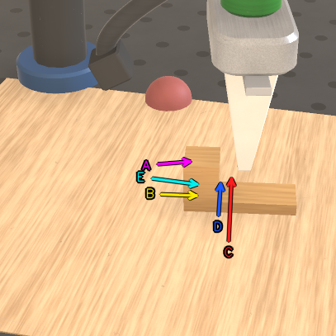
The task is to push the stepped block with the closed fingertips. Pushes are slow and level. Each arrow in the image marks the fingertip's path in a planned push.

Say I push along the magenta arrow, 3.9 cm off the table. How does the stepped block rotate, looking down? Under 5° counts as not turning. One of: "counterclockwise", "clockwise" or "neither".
neither
